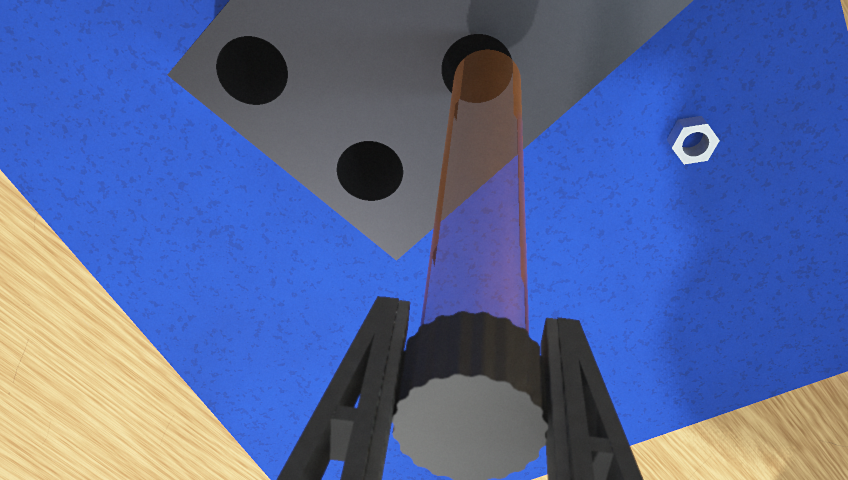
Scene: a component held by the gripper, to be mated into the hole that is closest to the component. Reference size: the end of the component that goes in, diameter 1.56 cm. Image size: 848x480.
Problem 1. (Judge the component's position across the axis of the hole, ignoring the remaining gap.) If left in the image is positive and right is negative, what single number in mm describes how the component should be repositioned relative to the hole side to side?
+2 mm
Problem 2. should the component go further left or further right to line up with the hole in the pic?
further left
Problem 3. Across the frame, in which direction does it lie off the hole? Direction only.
right
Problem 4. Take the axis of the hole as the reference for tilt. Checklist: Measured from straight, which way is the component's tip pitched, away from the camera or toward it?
The tip is pitched 3° toward the camera.
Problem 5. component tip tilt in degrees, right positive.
5
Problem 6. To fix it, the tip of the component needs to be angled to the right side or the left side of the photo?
It needs to be angled to the left side.
